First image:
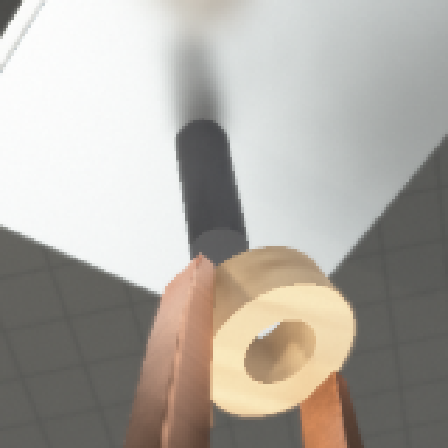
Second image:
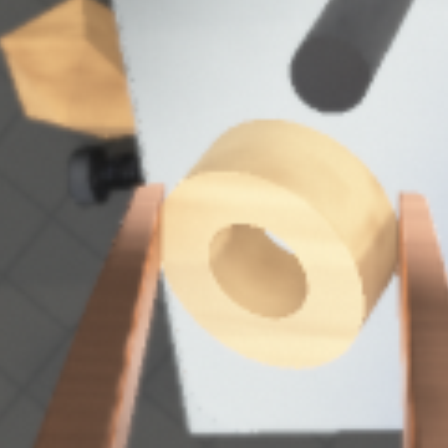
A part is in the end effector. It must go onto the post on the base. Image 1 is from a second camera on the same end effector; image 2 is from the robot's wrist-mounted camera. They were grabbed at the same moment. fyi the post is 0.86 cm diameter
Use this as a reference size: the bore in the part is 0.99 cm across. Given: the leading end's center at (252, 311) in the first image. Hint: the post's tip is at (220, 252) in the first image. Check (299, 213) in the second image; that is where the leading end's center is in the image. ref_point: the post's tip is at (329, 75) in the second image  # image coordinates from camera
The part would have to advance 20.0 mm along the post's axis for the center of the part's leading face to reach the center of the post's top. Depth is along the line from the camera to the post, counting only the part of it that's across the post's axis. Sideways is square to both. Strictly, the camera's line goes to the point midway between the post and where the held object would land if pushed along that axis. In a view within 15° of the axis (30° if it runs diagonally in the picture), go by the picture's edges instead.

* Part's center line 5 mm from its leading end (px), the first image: (268, 335)
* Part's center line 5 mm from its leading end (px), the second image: (275, 246)
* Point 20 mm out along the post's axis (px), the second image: (281, 158)
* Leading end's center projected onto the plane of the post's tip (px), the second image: (345, 124)
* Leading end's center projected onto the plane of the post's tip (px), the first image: (235, 222)
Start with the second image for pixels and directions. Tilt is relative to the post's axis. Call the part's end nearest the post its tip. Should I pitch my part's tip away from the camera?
Yes.
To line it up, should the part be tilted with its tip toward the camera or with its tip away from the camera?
Tilt it 16° with its tip away from the camera.
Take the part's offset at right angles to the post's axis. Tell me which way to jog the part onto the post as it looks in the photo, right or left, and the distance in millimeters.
Left, 4.0 millimeters
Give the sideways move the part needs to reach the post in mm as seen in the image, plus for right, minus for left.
-4.0 mm
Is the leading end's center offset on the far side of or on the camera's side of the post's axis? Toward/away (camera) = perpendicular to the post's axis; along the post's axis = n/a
Far side
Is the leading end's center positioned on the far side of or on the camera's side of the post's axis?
Far side
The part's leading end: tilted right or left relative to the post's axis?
Right
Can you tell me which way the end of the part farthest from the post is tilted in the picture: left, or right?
Left
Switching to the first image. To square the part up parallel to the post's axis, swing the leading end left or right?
Right
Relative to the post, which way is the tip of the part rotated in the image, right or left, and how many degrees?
Left, 17 degrees
